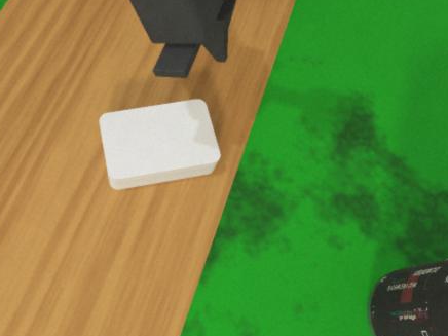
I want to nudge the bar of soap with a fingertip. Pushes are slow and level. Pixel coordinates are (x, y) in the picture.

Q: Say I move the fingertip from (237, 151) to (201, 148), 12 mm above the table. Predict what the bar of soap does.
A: It slides along with almost no turn.
